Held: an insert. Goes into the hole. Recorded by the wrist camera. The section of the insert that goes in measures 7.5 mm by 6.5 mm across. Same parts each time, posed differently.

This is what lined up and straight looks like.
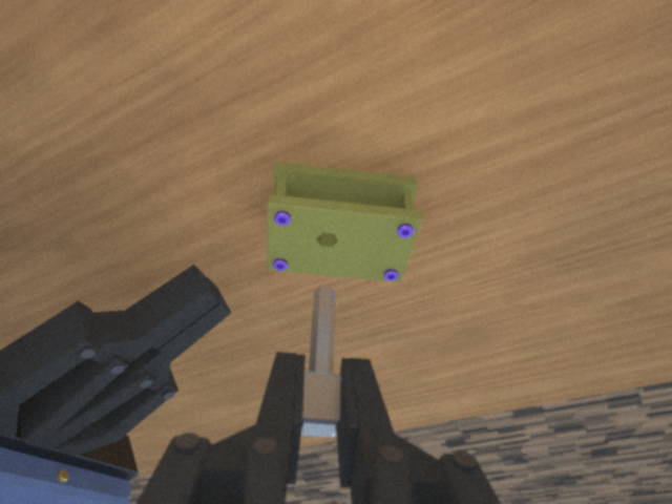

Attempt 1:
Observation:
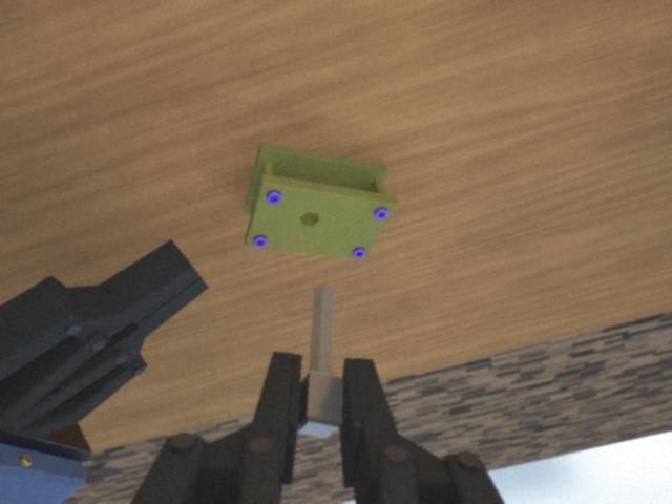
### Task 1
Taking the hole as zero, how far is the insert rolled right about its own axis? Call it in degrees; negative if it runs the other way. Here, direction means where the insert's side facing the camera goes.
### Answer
5.2

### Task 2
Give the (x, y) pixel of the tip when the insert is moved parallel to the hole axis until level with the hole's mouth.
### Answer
(312,208)

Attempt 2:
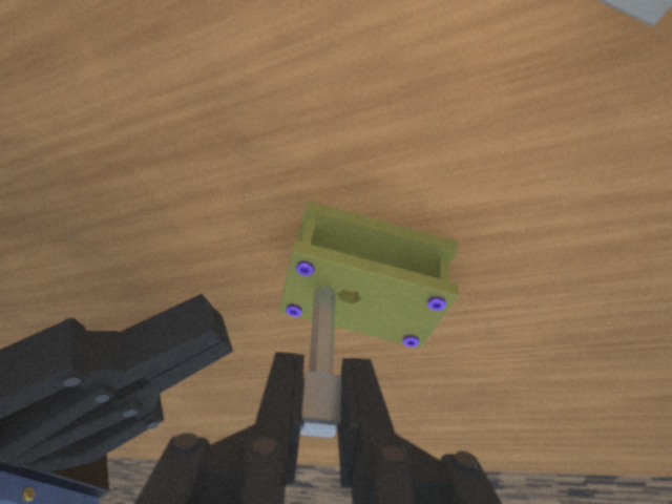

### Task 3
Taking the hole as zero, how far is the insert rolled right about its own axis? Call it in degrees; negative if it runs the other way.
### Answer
-1.8

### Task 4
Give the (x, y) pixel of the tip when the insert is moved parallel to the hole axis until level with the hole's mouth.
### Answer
(325,289)

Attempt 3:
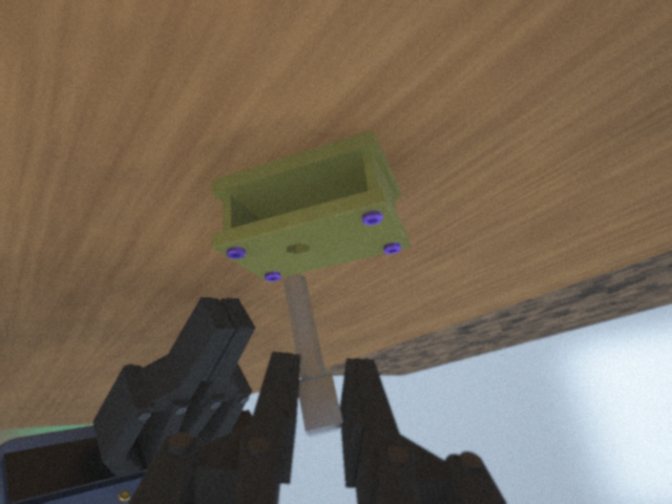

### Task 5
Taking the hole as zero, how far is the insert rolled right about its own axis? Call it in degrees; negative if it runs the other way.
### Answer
22.6

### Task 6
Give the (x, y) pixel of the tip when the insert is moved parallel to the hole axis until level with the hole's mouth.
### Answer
(292,252)

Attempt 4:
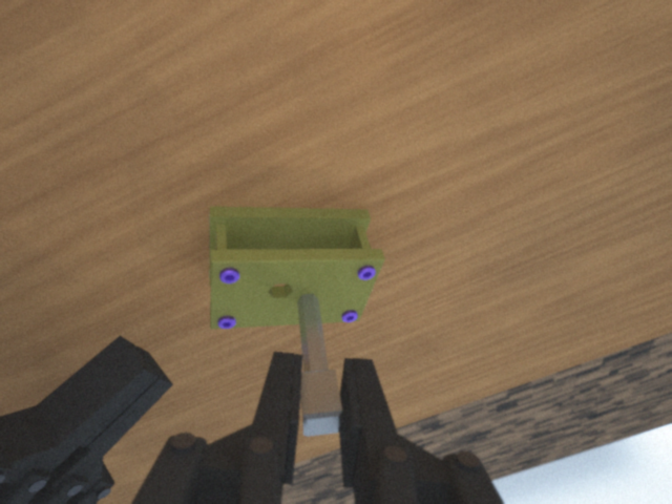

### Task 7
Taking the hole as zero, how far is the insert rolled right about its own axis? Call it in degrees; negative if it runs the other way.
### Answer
-9.4

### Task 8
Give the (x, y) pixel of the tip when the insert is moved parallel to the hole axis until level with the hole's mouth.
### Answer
(307,298)

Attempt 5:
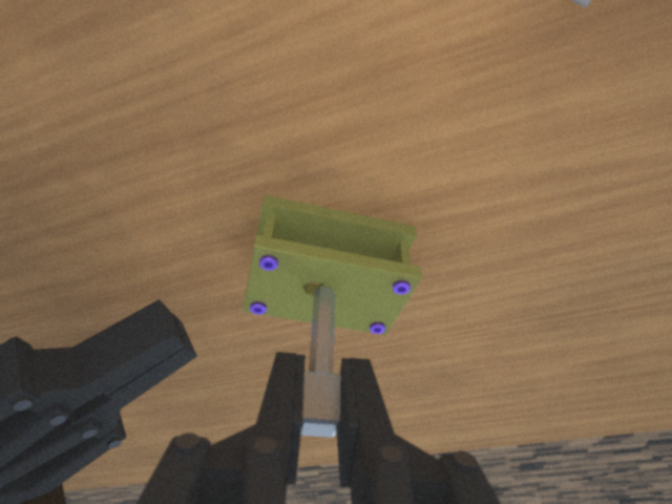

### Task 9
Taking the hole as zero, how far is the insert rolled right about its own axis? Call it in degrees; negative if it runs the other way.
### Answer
-7.8

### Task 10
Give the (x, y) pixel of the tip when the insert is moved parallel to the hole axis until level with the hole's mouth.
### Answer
(324,289)

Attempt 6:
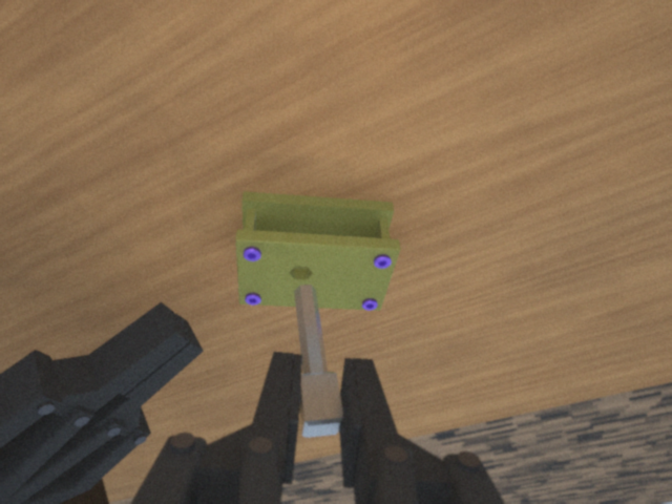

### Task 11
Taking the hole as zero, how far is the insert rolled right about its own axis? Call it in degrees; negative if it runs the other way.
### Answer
0.0

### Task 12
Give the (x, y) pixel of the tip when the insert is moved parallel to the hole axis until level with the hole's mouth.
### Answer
(305,266)

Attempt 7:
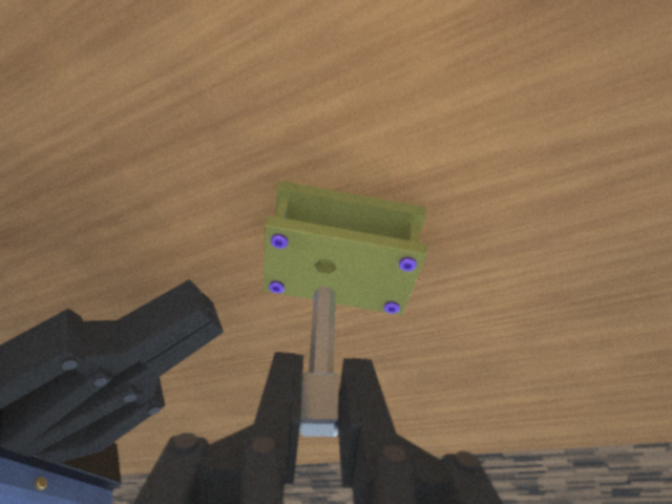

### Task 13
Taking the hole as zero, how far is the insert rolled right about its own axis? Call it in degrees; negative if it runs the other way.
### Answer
-7.9

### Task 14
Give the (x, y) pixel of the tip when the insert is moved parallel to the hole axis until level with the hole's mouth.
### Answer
(329,266)
